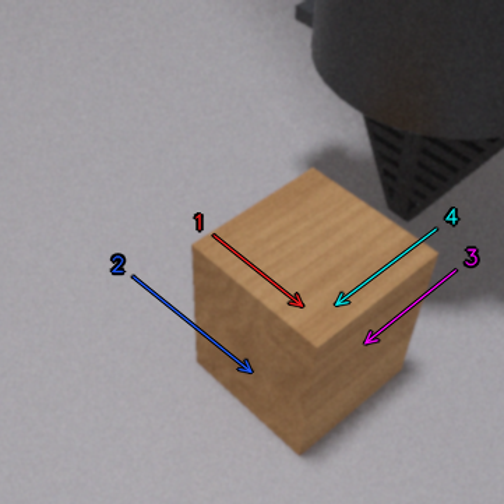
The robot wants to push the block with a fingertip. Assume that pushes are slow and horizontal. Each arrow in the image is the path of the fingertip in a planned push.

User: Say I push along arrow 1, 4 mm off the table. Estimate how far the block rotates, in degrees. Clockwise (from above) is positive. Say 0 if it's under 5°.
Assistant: 43
